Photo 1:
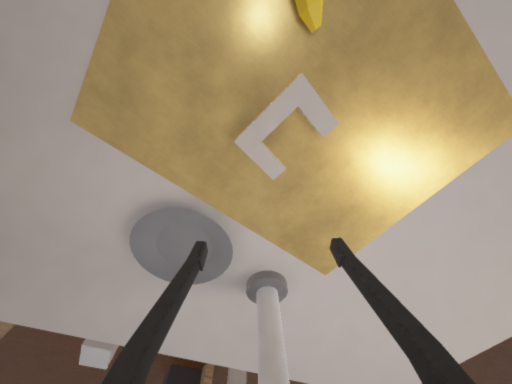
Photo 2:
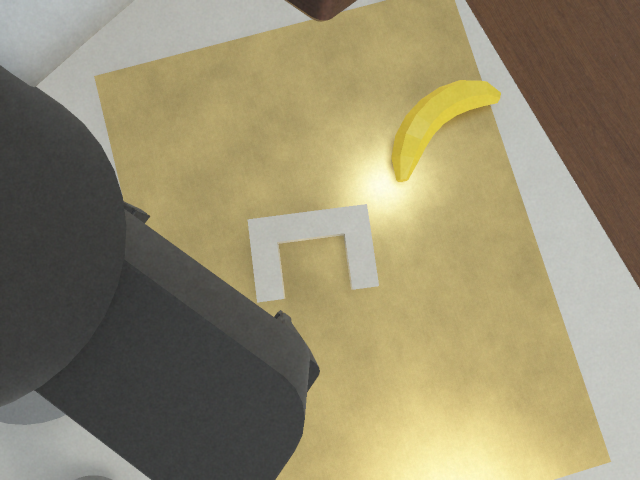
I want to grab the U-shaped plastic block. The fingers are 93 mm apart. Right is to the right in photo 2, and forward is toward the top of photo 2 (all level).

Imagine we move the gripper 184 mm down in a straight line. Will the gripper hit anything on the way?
Yes
